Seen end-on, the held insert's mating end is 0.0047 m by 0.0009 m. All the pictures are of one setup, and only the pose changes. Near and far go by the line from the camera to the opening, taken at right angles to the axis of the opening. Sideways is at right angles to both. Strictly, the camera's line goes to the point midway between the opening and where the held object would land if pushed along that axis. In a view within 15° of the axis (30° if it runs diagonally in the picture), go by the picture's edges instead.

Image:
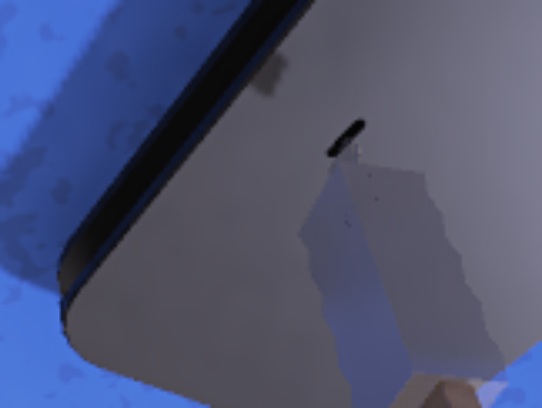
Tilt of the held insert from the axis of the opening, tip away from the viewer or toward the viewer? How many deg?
0 deg

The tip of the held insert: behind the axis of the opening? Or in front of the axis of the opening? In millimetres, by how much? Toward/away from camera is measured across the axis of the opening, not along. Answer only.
3.4 mm in front

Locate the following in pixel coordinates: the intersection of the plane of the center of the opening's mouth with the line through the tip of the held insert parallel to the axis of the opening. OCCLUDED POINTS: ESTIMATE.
[328, 118]

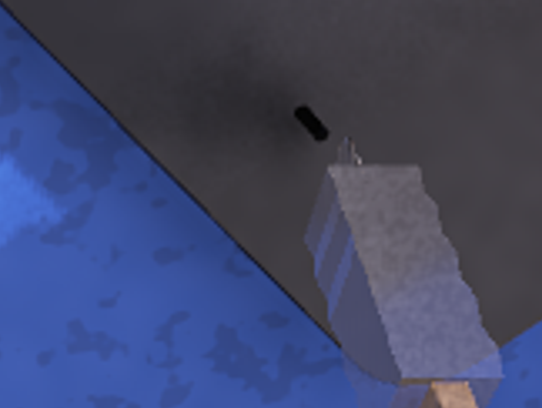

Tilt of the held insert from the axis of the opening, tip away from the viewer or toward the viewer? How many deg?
5 deg toward

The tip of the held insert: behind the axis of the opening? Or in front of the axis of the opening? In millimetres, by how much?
2.8 mm behind

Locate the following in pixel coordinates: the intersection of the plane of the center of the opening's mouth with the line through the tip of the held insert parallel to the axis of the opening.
[329, 138]

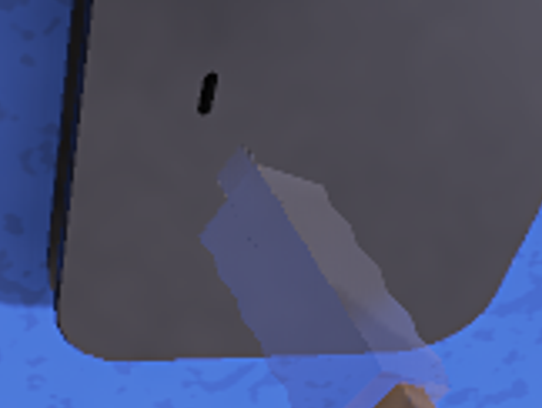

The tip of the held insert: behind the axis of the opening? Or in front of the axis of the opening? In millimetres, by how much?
0.0 mm

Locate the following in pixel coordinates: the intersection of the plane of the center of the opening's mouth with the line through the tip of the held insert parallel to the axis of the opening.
[207, 94]

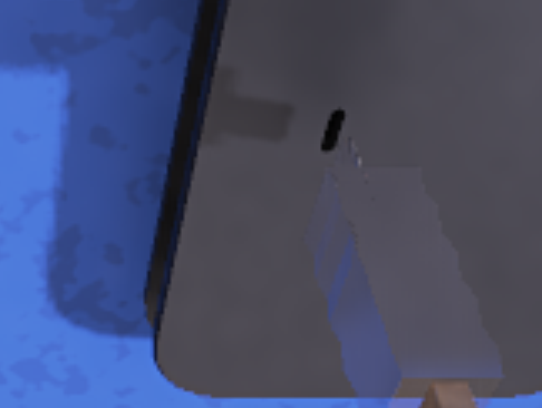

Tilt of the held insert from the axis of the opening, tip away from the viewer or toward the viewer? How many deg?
0 deg

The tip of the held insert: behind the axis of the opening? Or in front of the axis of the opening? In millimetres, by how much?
0.0 mm

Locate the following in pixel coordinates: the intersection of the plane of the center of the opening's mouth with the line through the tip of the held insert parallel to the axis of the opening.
[332, 131]

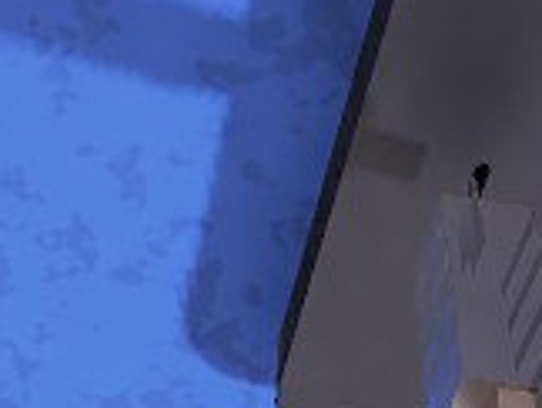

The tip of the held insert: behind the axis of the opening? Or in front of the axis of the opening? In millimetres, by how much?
1.3 mm in front

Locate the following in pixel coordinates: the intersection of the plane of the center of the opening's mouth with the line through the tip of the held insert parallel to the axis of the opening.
[462, 177]

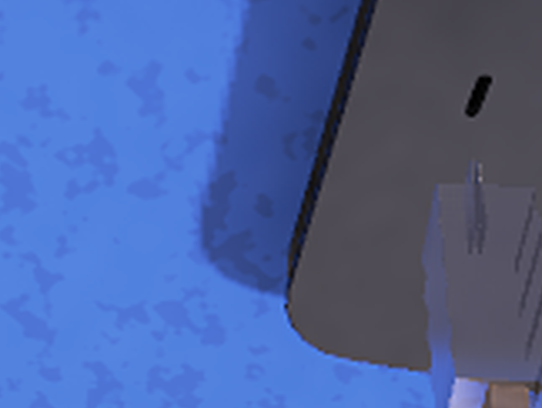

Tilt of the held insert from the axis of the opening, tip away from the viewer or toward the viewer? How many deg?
0 deg

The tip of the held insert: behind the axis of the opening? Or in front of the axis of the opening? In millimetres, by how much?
1.7 mm in front

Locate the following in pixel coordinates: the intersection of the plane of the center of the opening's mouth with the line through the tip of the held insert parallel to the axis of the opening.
[460, 86]

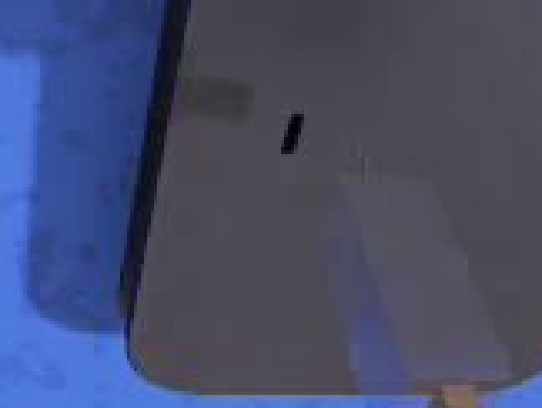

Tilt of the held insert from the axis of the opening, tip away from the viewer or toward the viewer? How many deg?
2 deg away

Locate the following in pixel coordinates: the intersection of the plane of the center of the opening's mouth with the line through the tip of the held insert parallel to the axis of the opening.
[337, 120]

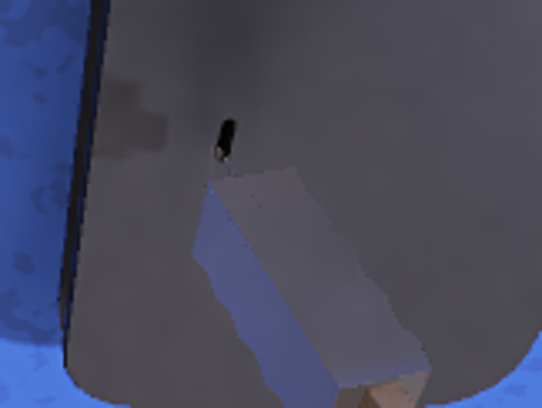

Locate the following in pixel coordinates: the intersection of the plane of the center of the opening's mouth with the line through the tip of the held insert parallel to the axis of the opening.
[205, 141]
